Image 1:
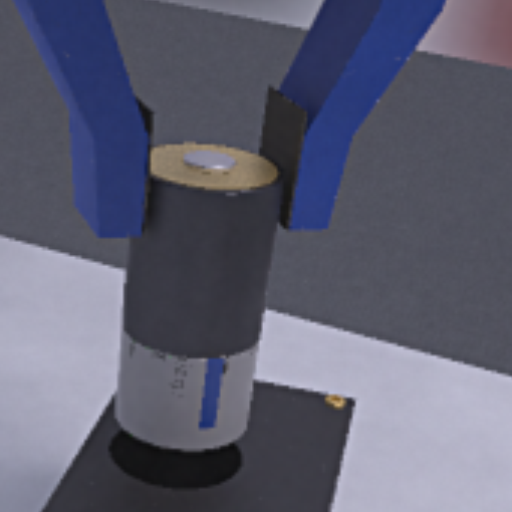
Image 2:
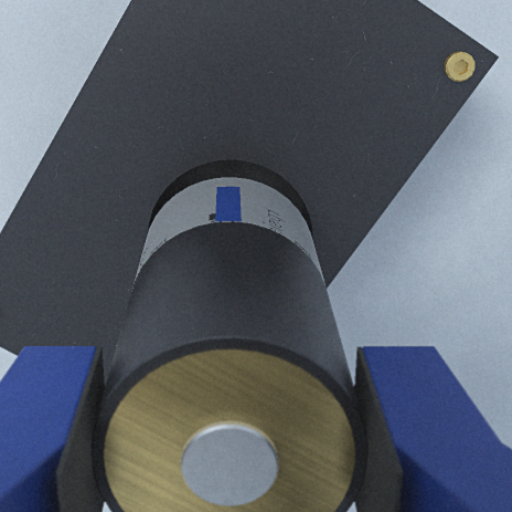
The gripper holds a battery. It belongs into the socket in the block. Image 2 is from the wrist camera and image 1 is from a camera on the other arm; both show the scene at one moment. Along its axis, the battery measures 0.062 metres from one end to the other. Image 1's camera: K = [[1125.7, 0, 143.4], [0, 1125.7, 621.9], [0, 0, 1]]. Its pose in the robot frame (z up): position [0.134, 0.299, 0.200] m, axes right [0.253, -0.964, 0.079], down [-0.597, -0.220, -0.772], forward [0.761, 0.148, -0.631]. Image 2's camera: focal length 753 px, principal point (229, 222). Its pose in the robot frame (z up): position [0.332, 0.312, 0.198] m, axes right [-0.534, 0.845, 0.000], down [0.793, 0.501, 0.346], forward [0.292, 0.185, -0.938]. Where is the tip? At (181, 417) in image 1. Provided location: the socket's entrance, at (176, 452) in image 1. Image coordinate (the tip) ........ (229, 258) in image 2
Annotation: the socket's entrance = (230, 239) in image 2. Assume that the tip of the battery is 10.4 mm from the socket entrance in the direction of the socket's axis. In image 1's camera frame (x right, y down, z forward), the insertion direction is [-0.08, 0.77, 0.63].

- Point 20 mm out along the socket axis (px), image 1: (183, 381)
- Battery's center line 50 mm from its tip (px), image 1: (203, 216)
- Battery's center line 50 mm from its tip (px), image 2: (229, 406)
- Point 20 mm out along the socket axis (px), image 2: (230, 280)
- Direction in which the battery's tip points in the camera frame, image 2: [0.00, -0.35, 0.94]
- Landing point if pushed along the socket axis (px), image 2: (229, 238)
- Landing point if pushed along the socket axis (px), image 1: (177, 453)
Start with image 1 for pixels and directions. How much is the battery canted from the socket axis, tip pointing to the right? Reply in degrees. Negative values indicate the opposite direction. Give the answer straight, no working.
0
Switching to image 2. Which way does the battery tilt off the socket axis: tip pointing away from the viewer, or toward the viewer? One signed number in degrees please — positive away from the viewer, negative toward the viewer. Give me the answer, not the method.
0
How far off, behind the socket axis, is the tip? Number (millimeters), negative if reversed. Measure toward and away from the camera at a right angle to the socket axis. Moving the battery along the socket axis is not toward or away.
0
